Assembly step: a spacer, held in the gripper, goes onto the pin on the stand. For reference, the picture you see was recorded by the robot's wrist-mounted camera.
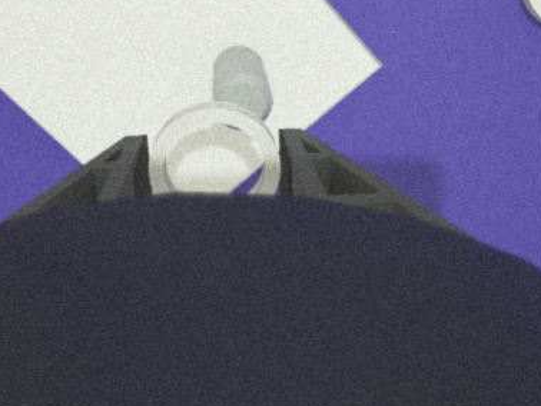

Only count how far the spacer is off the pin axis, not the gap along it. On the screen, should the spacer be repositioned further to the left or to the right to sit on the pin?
It should be repositioned further to the right.
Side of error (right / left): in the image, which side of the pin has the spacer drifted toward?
Left
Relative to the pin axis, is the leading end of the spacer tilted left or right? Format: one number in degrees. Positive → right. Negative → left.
0
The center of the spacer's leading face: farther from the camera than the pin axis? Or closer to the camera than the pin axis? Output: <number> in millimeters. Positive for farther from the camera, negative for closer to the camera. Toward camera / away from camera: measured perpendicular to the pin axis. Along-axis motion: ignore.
10.7
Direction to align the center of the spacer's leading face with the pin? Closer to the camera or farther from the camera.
closer
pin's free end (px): (243, 104)
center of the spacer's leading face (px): (214, 160)
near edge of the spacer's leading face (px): (210, 100)
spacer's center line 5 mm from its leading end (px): (214, 169)
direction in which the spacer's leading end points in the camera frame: [-0.02, -0.31, 0.95]
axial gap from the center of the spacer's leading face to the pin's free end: 8.2 mm
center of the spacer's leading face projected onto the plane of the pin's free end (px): (214, 147)
